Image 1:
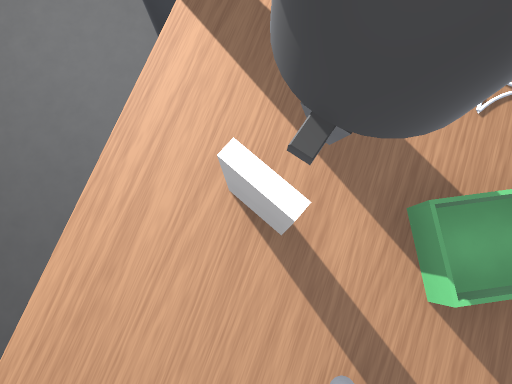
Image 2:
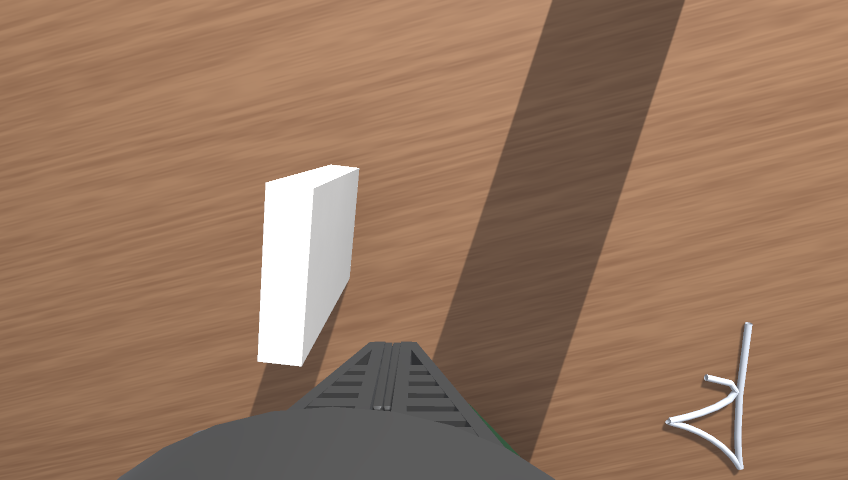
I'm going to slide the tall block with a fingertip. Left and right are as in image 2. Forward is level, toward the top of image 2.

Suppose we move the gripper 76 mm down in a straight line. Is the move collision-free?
Yes.
